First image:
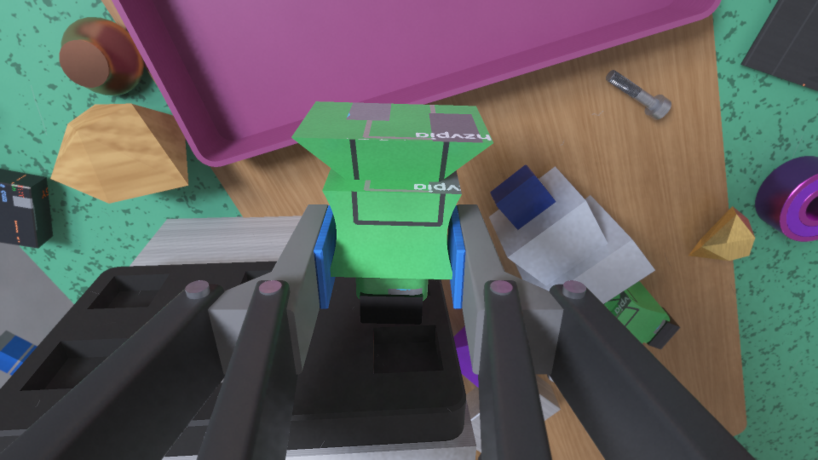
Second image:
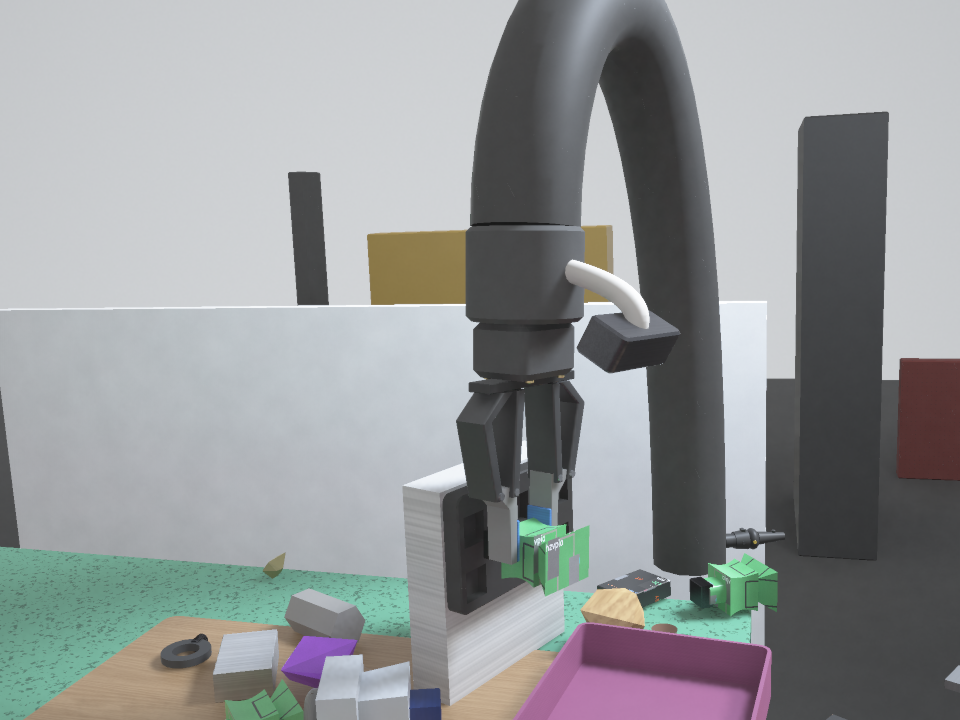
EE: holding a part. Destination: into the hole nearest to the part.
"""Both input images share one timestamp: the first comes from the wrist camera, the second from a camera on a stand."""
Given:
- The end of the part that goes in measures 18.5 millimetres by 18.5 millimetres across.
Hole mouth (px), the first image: (406, 347)
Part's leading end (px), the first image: (391, 306)
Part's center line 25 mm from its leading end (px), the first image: (392, 238)
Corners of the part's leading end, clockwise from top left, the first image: (366, 289), (418, 290), (419, 324), (362, 323)
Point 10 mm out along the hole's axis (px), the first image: (406, 323)
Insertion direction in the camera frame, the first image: [0.00, 0.88, 0.48]
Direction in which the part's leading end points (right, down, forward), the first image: [-0.03, 0.88, 0.48]
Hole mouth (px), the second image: (474, 529)
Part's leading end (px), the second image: (492, 540)
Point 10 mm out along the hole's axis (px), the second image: (486, 531)
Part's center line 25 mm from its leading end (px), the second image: (522, 548)
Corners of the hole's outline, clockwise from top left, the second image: (463, 518), (483, 509), (484, 539), (464, 549)
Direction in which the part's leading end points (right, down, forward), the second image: [-0.76, -0.07, 0.64]
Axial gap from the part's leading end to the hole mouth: 11 mm
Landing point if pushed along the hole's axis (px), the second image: (478, 537)
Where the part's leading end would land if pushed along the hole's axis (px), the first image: (392, 333)
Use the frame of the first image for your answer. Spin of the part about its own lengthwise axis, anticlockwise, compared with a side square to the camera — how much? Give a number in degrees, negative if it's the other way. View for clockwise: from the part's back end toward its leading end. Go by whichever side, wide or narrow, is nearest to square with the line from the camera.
-1
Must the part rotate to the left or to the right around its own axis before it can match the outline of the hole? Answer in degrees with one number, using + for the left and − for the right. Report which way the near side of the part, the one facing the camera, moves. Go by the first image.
-4
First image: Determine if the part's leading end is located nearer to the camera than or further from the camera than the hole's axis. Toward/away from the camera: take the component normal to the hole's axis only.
Further
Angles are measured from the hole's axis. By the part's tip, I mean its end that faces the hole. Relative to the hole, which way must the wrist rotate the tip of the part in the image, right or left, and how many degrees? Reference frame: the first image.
Right, 2 degrees
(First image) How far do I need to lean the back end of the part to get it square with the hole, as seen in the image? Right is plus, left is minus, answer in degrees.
-2°
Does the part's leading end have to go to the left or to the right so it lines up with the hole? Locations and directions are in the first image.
Right
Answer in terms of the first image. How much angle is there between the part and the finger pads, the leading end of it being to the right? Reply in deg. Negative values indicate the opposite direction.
-2
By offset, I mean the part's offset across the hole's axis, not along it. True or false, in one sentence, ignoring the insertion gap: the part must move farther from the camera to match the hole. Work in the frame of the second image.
False, it must not move farther from the camera.
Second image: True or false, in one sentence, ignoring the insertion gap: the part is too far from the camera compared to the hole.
True, it is too far from the camera.
